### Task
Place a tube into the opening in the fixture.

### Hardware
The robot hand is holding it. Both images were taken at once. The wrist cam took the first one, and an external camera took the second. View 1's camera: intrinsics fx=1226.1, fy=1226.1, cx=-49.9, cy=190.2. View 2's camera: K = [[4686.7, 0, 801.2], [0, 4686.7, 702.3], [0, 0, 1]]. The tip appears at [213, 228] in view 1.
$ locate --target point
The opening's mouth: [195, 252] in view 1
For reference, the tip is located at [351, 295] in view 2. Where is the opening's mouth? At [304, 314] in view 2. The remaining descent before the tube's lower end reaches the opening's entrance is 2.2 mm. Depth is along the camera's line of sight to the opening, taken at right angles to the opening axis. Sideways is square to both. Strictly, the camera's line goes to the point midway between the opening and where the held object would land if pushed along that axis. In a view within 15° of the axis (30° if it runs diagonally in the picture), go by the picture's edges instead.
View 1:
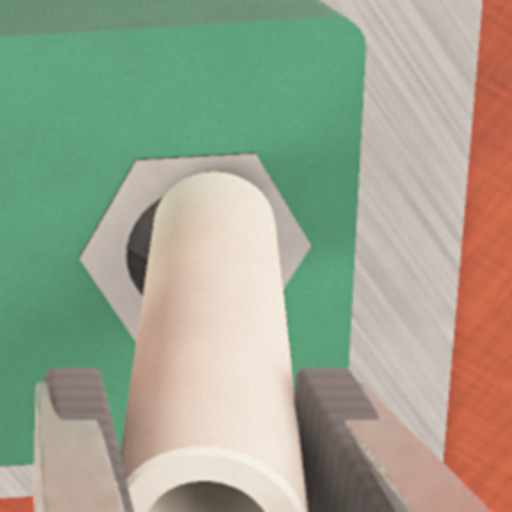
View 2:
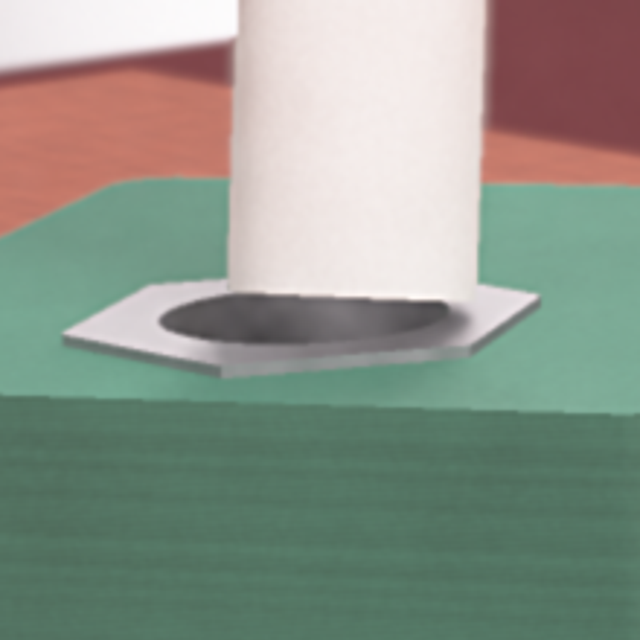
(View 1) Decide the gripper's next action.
Tilt the tube's tail end 10.2° to the right and 5.9° further from the camera, pivoting on its tip. Shift the tube 0.0047 m to the left and 0.0035 m further from the camera. Then guide it straight in.
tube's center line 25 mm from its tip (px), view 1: [212, 286]
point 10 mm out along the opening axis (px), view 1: [206, 275]
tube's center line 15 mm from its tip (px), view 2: [357, 113]
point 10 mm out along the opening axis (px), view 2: [298, 196]
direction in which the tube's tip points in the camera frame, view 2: [-0.04, 1.00, 0.09]
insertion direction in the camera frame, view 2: [0.02, 0.96, 0.28]
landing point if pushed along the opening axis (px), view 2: [353, 322]
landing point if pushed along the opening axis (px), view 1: [211, 223]
